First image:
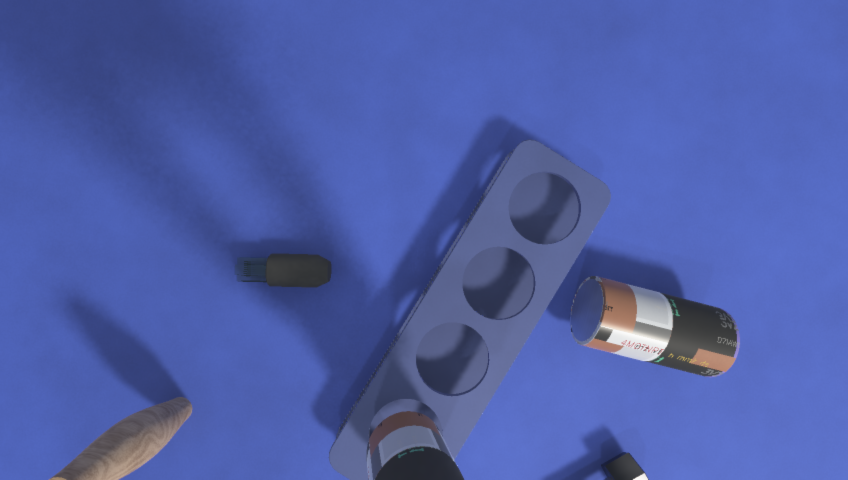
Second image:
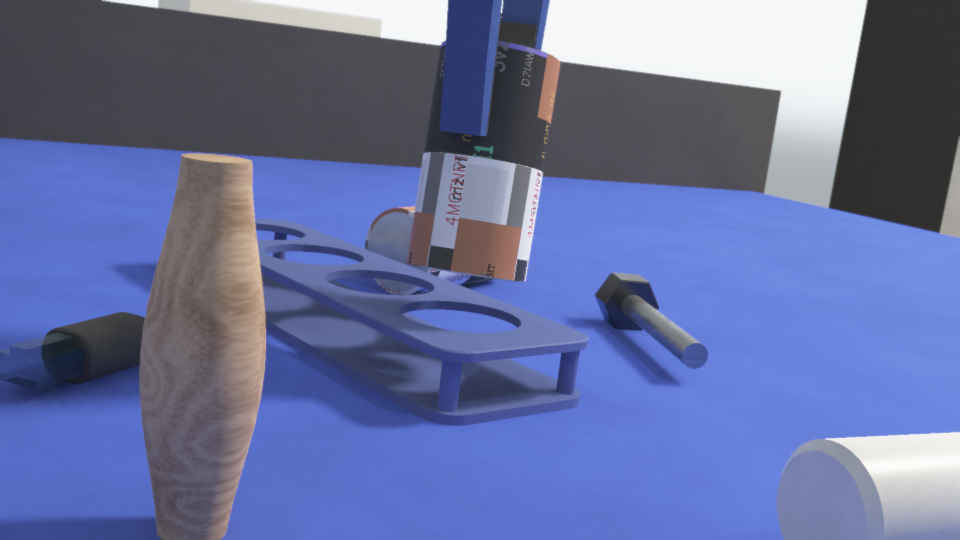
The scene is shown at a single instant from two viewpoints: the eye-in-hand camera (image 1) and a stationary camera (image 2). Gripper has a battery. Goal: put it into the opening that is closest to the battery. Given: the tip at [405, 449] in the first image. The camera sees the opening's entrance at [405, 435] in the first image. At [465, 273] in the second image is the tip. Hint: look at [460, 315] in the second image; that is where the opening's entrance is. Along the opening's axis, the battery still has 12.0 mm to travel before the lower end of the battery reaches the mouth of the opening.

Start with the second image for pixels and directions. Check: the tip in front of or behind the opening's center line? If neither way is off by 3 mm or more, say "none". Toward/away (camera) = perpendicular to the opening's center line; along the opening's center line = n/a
none
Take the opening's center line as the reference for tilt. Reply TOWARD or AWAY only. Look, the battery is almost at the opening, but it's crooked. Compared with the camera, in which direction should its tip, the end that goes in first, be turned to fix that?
AWAY
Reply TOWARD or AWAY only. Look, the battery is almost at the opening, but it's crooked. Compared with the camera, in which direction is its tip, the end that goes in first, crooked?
TOWARD
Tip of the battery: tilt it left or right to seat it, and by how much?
Right by 2°
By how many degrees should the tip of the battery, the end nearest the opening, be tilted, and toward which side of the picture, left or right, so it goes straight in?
2° to the right
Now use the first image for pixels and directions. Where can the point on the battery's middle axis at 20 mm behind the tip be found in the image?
[413, 477]
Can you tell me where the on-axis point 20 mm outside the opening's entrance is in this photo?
[404, 460]
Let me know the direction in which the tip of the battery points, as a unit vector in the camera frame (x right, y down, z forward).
[-0.19, 0.03, 0.98]
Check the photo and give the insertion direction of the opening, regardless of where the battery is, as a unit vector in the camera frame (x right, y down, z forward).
[-0.02, 0.01, 1.00]
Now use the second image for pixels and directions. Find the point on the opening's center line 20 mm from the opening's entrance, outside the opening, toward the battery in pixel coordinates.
[468, 244]
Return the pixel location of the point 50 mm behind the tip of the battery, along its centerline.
[494, 92]
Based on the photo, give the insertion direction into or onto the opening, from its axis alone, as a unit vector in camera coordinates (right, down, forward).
[-0.12, 0.98, 0.19]
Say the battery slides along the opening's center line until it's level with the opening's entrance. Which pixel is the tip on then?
[460, 315]
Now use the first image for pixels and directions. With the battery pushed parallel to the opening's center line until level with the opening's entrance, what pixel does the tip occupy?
[406, 435]
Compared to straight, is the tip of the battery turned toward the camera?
No
